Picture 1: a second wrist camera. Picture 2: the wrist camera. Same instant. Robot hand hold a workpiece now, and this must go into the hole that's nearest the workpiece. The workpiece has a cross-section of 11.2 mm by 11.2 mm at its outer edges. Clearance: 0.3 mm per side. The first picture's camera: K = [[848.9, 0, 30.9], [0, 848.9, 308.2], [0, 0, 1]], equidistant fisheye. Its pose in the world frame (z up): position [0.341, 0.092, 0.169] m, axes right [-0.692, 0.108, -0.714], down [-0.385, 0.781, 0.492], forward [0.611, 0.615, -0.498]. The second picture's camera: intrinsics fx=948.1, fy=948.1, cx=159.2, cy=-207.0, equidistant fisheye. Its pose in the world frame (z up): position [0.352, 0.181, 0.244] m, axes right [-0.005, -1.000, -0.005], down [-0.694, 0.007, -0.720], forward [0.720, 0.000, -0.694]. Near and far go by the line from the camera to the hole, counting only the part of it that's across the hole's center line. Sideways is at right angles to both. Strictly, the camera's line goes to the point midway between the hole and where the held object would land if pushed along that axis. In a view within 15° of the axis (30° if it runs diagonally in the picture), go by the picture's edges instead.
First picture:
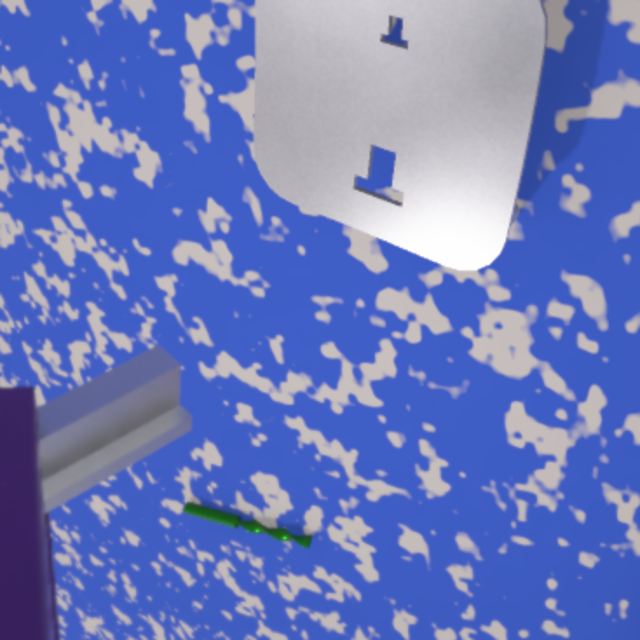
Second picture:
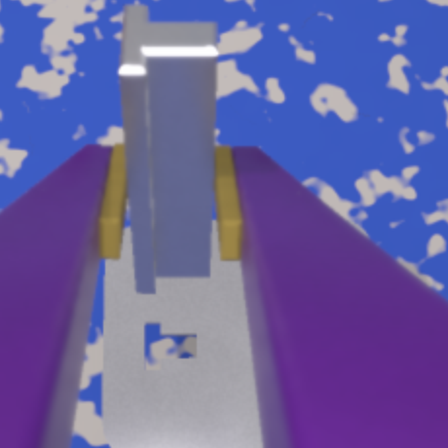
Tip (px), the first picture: (171,381)
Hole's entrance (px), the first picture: (380,173)
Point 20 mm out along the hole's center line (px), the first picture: (335,213)
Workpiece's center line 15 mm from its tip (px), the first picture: (86,426)
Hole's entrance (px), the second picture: (170,346)
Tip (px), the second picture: (173,265)
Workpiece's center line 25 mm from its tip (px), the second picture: (171,173)
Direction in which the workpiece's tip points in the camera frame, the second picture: [0.02, 0.86, 0.51]
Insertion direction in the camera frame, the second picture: [0.00, 0.72, 0.69]
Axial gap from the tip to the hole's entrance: 75.5 mm
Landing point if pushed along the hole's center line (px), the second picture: (170,360)
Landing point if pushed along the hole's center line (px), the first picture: (395,179)

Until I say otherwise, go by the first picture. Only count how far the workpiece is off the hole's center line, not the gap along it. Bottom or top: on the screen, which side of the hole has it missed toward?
bottom

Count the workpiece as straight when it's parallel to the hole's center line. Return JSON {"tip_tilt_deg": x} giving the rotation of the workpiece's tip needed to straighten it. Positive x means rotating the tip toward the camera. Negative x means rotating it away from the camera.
{"tip_tilt_deg": -8}

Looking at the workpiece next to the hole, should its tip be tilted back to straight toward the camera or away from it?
Its tip should be tilted back away from the camera.

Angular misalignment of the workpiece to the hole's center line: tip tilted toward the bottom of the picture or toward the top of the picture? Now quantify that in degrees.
11° down

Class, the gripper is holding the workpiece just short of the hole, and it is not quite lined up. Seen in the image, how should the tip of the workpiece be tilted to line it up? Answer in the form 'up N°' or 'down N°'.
up 11°

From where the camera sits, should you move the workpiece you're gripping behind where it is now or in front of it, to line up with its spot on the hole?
Behind

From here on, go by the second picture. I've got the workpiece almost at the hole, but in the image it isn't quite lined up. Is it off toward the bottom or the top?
bottom

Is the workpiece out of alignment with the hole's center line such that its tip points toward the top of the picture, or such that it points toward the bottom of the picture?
Down
